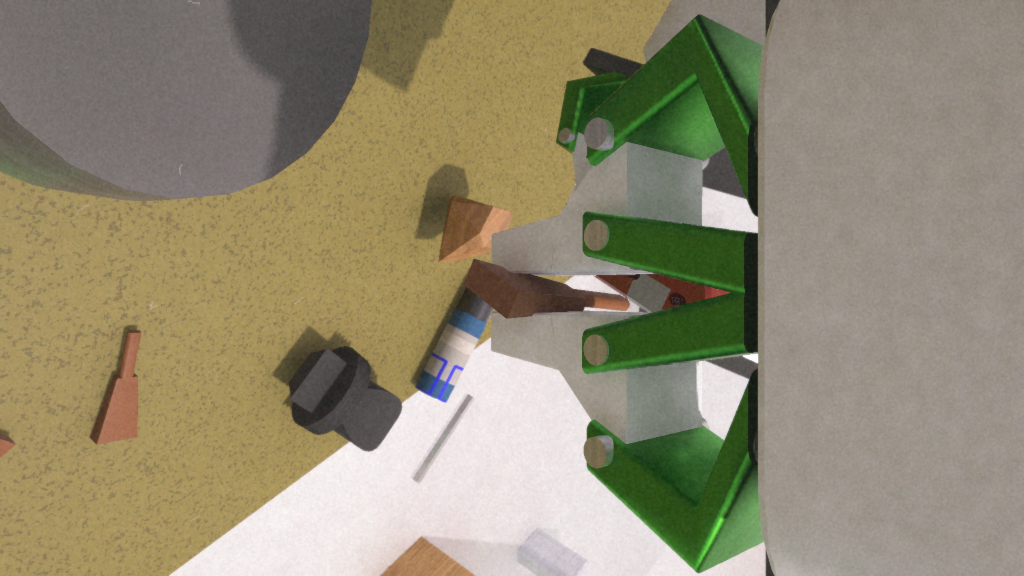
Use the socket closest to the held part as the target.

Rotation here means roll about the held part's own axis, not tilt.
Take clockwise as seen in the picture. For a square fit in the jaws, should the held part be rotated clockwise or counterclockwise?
counterclockwise
